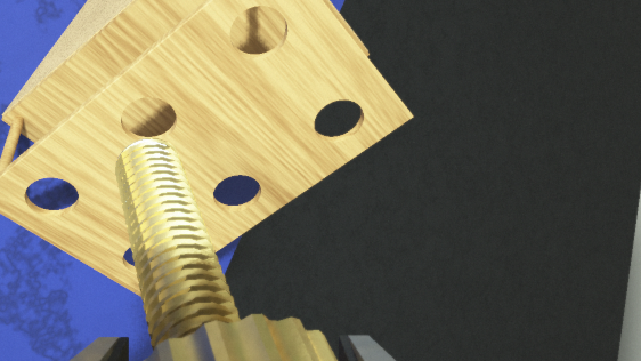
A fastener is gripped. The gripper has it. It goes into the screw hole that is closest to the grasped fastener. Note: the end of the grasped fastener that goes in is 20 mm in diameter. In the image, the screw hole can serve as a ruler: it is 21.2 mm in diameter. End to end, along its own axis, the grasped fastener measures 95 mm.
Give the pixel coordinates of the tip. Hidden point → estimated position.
(147, 163)

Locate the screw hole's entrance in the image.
(149, 120)

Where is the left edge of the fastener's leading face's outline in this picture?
(117, 167)

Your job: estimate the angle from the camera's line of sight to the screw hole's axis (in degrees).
35°

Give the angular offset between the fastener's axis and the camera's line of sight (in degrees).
37°

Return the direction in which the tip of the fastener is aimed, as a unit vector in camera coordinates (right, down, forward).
[-0.31, -0.50, 0.81]

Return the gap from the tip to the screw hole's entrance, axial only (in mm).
45 mm

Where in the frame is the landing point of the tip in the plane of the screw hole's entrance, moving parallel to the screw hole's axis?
(146, 85)

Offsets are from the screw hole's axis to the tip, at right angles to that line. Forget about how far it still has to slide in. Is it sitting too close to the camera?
Yes

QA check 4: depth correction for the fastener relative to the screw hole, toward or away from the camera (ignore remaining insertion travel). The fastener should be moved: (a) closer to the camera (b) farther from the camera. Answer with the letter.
b

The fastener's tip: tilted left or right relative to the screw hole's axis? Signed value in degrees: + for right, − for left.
-9

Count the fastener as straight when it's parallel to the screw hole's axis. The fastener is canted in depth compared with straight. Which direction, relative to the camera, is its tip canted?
Away from the camera

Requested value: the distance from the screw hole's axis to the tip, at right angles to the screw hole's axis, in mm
16 mm
